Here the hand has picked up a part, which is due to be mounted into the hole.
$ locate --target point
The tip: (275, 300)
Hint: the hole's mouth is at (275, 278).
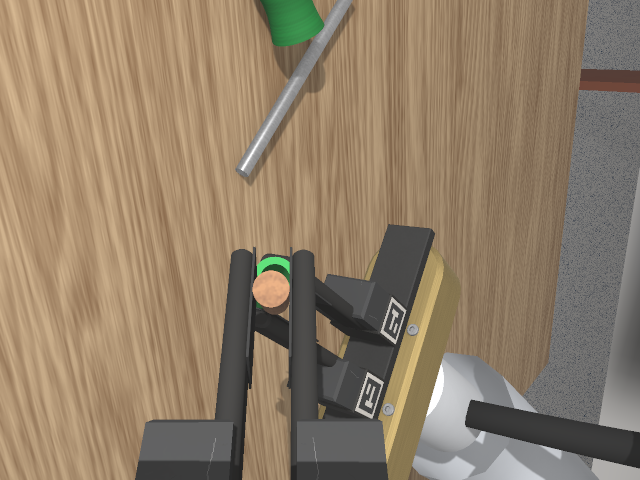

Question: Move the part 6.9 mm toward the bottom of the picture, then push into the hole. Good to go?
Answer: No. That move goes the wrong way. Swing the part's back end 8° to the right and 6° toward the top of the picture, pivoting on its tip. Move the part 6.9 mm toward the top of the picture. Then guide it straight in.
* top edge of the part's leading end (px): (275, 286)
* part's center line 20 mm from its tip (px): (273, 294)
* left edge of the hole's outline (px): (260, 277)
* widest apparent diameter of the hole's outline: 30 px
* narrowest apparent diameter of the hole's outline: 29 px
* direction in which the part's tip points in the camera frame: [-0.06, 0.17, 0.98]
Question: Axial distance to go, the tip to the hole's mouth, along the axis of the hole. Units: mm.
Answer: Can't tell exactly from nearly end-on: roughly 0 to 15 mm. A look from the side would help.
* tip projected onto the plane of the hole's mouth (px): (273, 302)
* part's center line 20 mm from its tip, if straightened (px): (284, 287)
